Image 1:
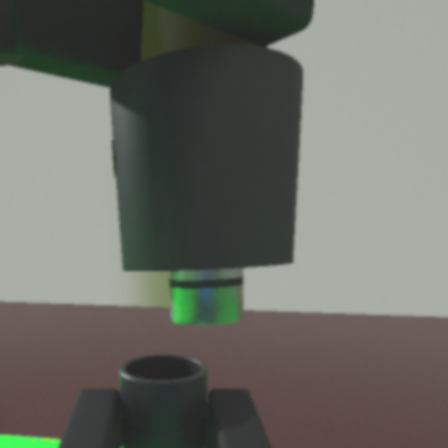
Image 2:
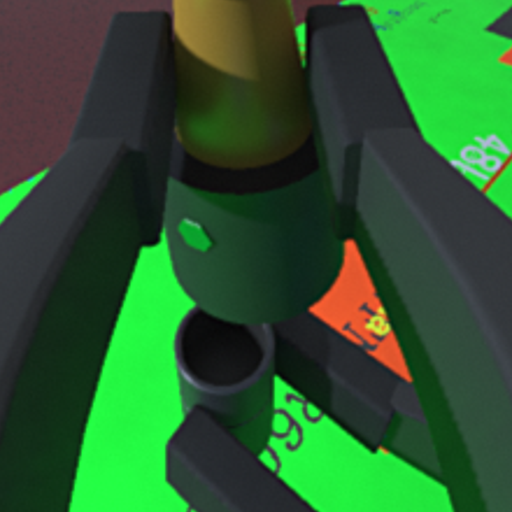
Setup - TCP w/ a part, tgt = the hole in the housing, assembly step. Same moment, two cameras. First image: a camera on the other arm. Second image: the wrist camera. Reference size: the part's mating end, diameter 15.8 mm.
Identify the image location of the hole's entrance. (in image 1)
(163,366)

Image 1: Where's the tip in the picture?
(206,318)

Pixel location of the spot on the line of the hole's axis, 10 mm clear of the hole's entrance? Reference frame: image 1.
(163,324)

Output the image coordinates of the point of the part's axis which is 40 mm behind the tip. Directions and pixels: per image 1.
(204,105)

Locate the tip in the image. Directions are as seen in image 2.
(260,277)

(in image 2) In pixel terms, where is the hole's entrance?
(223,339)

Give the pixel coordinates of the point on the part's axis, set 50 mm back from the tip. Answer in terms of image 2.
(240,82)

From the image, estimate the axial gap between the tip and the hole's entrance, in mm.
11.9 mm

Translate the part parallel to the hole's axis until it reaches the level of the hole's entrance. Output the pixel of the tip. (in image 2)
(261,313)

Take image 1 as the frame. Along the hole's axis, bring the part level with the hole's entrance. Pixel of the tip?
(204,370)

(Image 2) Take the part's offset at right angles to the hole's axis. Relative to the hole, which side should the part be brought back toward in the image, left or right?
Left

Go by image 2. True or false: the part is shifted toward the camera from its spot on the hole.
False

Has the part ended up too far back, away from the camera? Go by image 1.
No

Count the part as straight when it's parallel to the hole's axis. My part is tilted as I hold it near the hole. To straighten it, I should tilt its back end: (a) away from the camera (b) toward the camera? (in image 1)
b

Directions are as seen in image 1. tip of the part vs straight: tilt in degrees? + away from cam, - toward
-3°
